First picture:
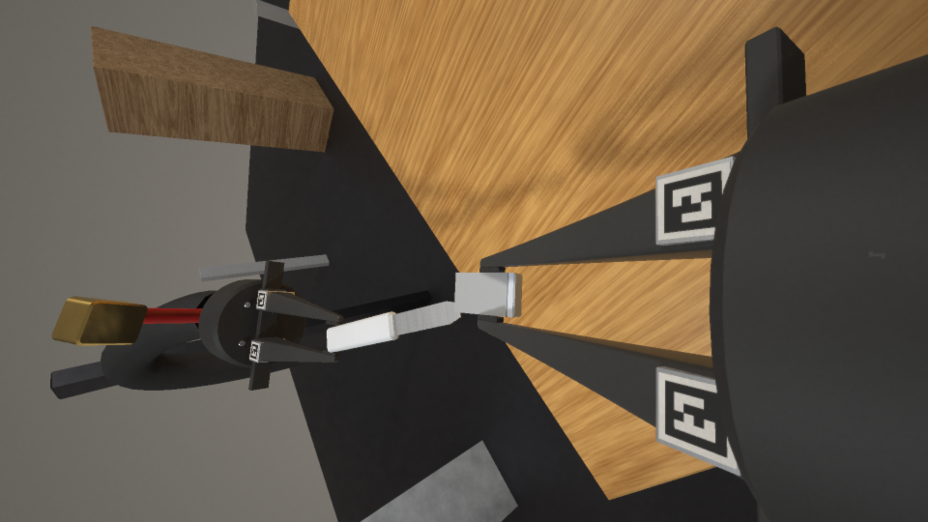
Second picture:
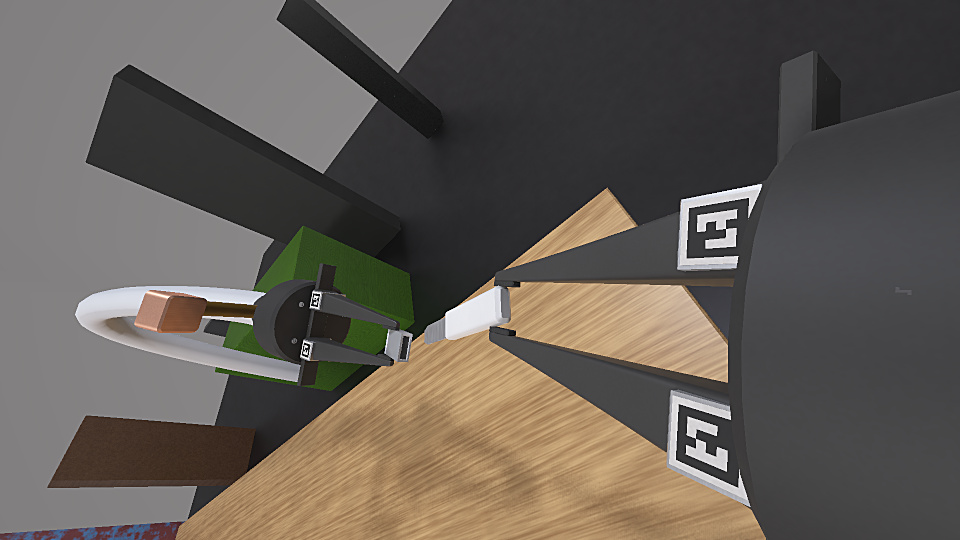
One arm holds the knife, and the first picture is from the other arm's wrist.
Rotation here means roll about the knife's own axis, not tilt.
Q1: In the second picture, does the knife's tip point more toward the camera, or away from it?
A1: Away
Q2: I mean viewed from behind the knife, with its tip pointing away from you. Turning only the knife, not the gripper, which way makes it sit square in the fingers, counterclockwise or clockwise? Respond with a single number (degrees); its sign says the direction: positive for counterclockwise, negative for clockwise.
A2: -0.6
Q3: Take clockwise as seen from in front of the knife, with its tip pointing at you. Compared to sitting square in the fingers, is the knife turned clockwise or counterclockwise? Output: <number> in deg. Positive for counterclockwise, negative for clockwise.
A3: -0.6
